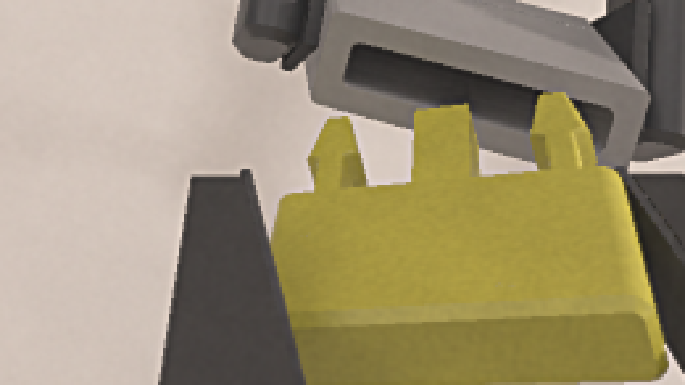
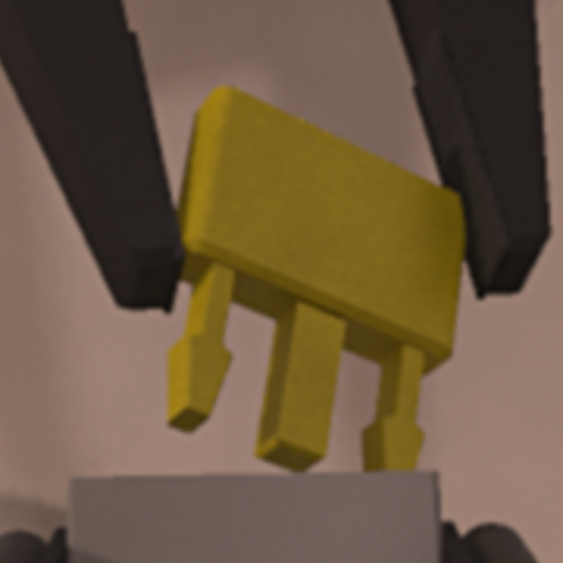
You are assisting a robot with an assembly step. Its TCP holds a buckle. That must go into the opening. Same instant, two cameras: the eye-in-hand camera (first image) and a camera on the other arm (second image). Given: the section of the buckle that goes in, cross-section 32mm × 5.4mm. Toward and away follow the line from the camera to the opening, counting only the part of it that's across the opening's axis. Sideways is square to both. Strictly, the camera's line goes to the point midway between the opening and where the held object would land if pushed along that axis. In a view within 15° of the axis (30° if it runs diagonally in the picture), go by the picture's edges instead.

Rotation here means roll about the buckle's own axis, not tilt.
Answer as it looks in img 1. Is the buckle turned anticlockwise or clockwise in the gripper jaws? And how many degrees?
16° anticlockwise
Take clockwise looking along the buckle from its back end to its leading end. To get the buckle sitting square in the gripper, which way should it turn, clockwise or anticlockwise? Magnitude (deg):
16° clockwise
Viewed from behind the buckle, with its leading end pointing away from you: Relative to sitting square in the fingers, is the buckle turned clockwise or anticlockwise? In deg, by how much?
16° anticlockwise
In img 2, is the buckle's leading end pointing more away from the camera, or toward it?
Toward
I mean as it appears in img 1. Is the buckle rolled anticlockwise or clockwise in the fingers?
Anticlockwise
